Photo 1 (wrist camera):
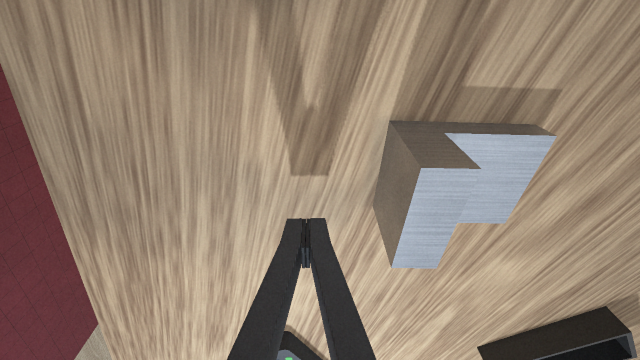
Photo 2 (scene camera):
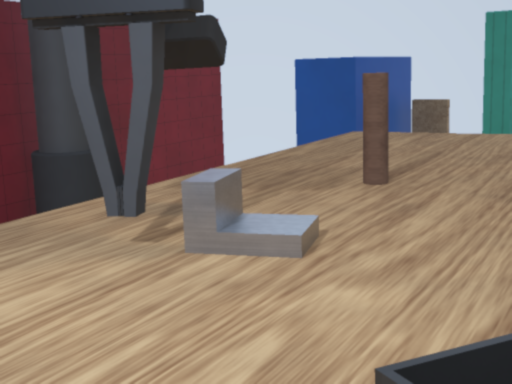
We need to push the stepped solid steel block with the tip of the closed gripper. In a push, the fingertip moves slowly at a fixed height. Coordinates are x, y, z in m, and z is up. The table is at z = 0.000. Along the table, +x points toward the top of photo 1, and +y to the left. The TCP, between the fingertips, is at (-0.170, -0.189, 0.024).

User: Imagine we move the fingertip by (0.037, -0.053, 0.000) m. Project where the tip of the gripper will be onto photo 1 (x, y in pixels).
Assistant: (414, 171)

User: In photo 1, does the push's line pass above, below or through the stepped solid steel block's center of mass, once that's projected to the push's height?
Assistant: Above it

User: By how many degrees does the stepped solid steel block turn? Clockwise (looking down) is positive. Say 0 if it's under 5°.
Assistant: 13

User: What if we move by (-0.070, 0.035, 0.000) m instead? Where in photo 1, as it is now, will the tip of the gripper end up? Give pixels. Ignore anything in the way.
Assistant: (260, 301)

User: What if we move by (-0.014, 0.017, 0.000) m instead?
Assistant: (277, 246)

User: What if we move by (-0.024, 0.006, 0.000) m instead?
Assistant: (297, 257)

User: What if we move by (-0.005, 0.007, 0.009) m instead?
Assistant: (293, 246)

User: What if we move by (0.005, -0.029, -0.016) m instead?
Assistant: (356, 203)

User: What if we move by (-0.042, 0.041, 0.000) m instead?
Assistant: (244, 277)
